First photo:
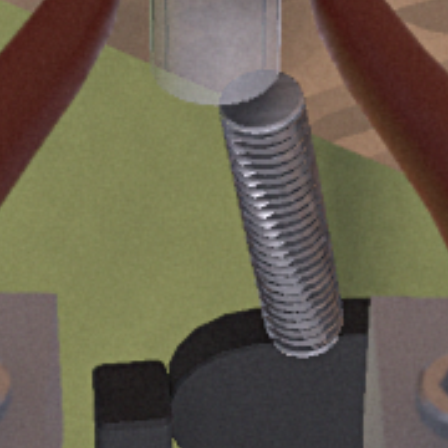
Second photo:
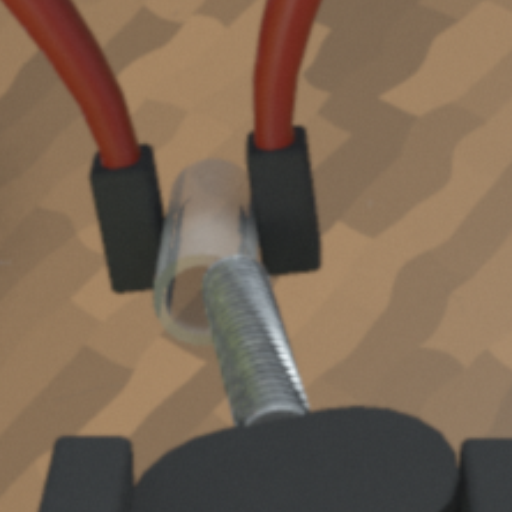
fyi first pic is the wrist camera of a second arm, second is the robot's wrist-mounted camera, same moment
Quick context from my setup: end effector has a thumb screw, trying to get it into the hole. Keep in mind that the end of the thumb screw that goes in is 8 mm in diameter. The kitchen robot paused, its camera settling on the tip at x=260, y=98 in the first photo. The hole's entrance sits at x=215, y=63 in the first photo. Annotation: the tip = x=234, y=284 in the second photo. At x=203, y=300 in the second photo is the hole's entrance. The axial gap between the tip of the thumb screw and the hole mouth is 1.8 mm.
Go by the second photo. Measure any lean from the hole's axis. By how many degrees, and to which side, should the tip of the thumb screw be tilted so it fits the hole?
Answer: 10.2° to the right

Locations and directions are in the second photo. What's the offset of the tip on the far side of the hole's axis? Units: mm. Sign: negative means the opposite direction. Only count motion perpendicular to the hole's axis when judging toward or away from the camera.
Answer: -3.3

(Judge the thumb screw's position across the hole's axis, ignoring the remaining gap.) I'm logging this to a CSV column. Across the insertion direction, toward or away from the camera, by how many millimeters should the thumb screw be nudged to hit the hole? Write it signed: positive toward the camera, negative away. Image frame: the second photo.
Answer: -3.3

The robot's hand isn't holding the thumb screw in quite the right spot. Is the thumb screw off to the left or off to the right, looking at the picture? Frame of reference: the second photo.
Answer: It's off to the right.

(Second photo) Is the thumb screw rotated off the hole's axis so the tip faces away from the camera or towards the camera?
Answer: Towards

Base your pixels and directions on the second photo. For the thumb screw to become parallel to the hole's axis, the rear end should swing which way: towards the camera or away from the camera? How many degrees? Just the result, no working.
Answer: Towards, 3.0°
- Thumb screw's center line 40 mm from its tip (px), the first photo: x=318, y=387
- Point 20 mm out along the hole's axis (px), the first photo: x=214, y=233
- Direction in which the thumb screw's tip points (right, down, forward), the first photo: [-0.17, -0.83, -0.53]
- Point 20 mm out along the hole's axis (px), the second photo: x=194, y=386
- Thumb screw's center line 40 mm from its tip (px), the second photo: x=293, y=497
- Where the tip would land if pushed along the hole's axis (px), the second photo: x=235, y=277
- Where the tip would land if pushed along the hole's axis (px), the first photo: x=260, y=81

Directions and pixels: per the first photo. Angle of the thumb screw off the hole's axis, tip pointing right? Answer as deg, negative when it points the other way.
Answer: -9.1

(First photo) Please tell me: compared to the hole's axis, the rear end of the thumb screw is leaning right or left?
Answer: Right
